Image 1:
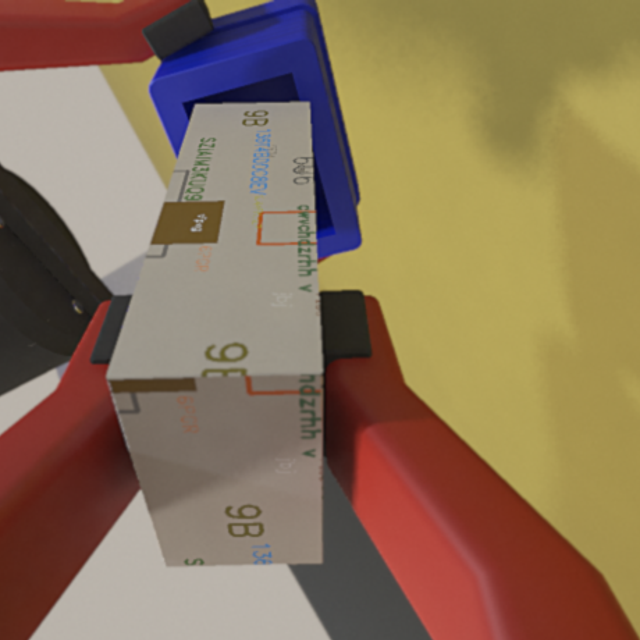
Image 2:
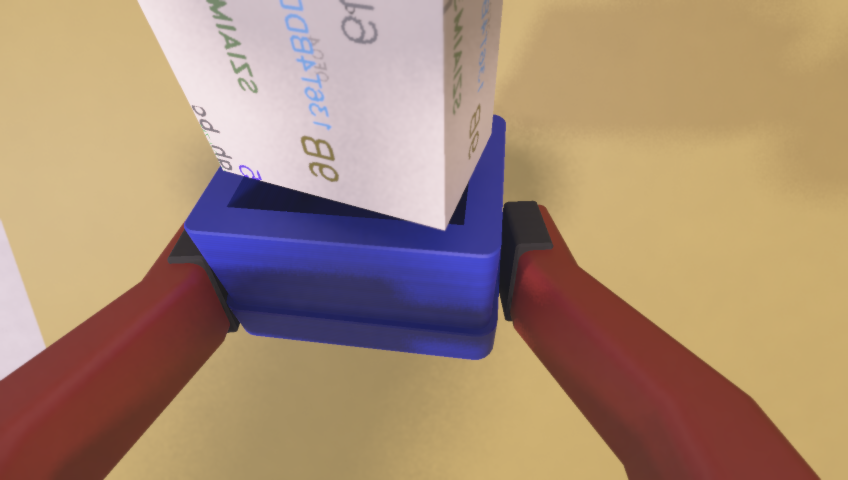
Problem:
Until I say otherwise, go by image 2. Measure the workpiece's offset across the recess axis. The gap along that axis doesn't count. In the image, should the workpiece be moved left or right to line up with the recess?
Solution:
Left
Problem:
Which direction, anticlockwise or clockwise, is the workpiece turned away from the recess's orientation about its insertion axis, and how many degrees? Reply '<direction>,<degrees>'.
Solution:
clockwise,14
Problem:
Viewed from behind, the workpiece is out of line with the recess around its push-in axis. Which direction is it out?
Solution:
Clockwise
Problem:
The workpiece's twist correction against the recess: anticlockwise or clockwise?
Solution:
The twist correction is anticlockwise.
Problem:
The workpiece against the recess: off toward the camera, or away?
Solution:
toward the camera
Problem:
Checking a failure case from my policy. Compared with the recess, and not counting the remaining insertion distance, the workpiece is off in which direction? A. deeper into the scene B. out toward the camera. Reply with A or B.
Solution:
B
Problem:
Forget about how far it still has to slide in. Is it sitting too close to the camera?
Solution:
Yes
